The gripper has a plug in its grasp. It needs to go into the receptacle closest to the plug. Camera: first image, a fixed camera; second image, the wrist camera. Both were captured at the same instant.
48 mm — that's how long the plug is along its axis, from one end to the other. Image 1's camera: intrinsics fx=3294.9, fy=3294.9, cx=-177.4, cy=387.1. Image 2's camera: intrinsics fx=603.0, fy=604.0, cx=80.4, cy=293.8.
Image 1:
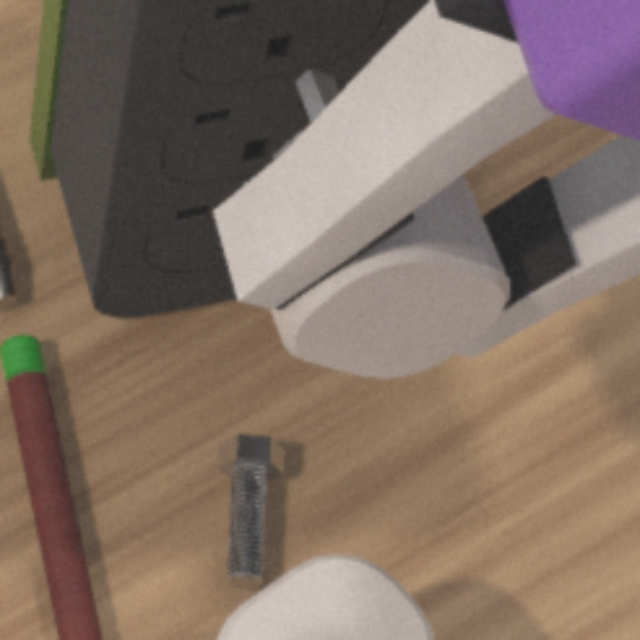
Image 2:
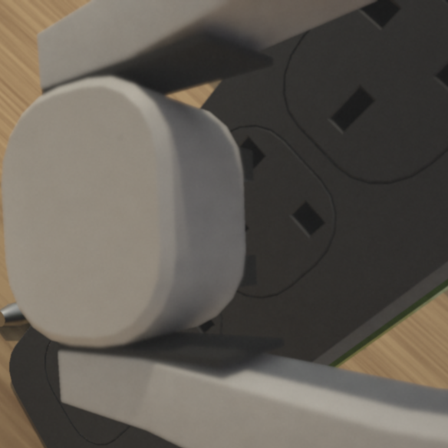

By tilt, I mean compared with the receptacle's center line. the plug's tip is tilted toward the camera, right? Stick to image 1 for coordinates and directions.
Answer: no
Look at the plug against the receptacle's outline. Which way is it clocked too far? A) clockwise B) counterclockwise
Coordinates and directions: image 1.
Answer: A
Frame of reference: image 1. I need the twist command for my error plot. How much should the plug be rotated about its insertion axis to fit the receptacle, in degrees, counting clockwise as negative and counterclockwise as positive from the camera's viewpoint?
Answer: 39°
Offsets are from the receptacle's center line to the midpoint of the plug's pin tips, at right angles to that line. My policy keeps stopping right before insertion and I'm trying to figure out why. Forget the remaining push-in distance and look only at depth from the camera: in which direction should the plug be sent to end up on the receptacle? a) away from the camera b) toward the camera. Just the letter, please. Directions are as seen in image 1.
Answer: b
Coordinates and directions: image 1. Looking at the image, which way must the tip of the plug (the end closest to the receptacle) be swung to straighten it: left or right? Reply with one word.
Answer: right
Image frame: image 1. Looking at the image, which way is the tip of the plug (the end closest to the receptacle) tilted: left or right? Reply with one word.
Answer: left
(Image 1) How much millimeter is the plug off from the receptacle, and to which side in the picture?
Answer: 1.2 mm to the right
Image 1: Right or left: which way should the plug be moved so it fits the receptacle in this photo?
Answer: left
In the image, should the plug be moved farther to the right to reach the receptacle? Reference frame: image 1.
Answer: No
